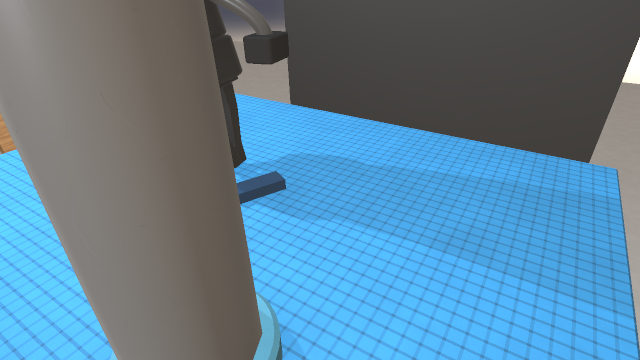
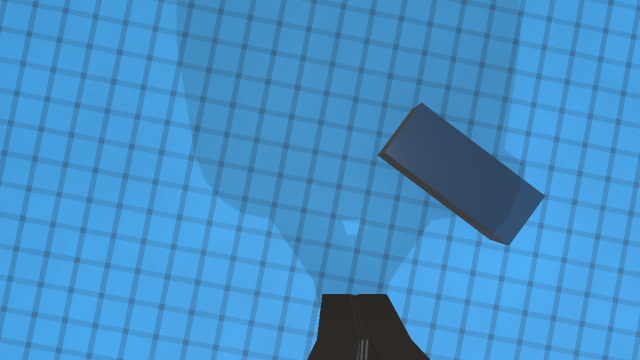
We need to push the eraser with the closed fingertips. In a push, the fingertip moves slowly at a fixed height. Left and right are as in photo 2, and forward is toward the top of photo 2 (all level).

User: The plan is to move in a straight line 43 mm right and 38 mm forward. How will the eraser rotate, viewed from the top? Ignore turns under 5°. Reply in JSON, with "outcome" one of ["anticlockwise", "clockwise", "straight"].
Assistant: {"outcome": "anticlockwise"}

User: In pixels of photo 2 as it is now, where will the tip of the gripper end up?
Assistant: [477, 200]

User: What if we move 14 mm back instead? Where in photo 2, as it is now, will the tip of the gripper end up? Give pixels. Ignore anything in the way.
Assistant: [354, 352]
